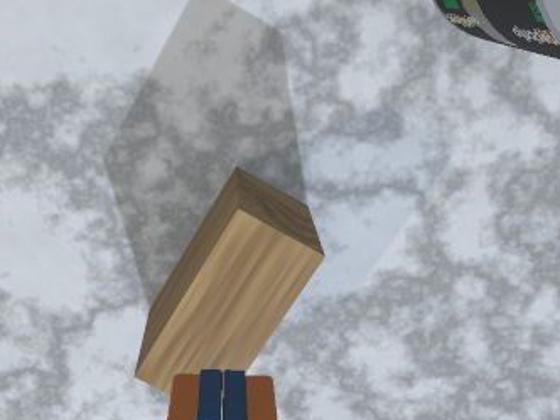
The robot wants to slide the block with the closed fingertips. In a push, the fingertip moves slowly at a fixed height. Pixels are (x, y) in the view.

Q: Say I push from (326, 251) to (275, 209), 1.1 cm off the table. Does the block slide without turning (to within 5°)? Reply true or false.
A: false
